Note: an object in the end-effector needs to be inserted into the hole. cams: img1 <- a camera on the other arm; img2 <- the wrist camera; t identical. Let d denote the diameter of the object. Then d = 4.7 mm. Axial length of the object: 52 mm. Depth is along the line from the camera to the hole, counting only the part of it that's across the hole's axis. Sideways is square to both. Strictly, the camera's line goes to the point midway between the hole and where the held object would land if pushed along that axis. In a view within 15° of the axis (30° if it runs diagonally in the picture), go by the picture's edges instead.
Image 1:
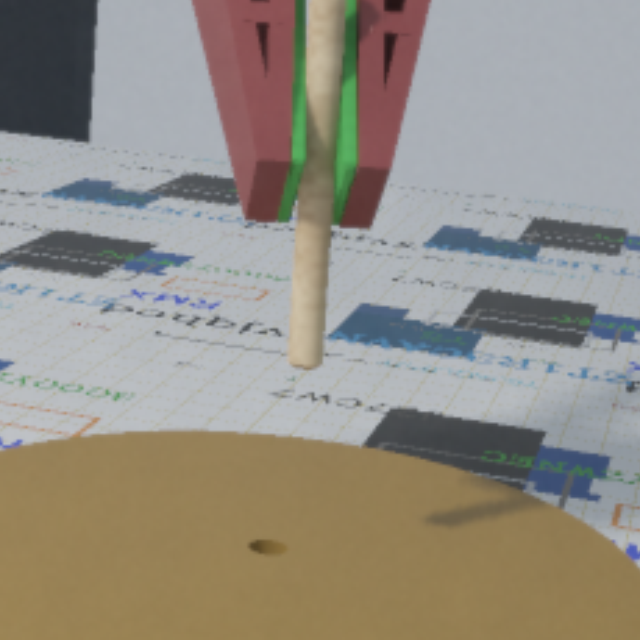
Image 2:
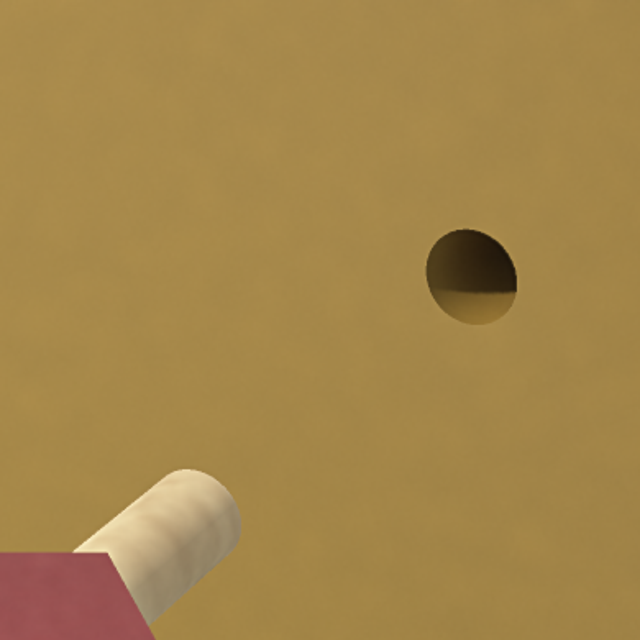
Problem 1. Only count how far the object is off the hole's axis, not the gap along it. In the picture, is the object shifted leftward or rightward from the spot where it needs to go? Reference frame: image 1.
It's shifted rightward.
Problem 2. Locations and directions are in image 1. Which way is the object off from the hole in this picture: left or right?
right
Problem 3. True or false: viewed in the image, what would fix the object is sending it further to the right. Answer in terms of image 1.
False
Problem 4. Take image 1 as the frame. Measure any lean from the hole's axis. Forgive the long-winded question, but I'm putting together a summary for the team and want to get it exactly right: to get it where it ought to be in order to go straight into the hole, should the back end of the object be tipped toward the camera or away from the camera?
Toward
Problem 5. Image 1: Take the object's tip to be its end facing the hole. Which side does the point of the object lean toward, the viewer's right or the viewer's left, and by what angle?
The viewer's right, 2°
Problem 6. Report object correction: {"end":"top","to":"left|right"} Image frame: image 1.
{"end":"top","to":"right"}
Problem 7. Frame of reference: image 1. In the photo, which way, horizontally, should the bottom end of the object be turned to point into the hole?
Left
